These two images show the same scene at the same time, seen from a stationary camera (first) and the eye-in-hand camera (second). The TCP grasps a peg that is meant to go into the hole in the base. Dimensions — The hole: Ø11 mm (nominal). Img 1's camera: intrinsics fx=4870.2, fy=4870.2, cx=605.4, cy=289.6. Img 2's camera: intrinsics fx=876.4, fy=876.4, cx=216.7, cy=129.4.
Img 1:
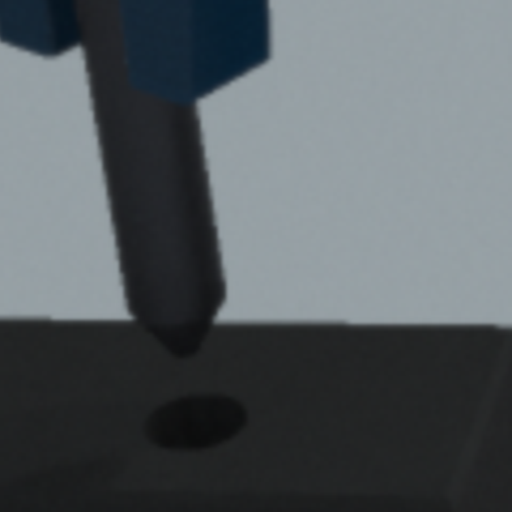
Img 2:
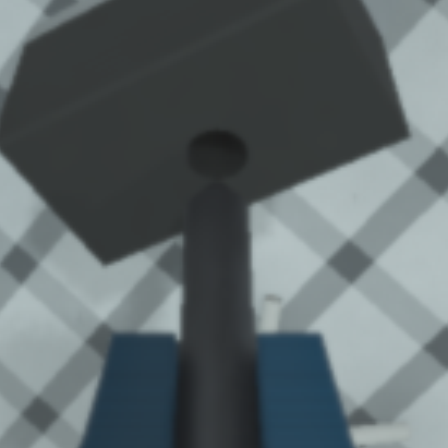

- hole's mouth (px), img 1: (195, 421)
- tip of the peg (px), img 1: (185, 350)
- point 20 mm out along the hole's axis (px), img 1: (168, 258)
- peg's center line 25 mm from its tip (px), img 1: (150, 140)
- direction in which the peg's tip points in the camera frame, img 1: [0.10, 0.85, 0.51]
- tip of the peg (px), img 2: (217, 187)
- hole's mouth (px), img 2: (217, 155)
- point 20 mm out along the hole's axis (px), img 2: (217, 234)
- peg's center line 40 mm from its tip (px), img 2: (217, 388)
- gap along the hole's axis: 8.8 mm
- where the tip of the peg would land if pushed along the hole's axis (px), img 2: (217, 154)
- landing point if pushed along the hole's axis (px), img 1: (196, 421)
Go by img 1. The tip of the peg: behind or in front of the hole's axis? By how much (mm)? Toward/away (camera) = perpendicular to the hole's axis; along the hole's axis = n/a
0.0 mm
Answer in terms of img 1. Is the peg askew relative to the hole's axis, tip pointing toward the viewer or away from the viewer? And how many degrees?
0 degrees
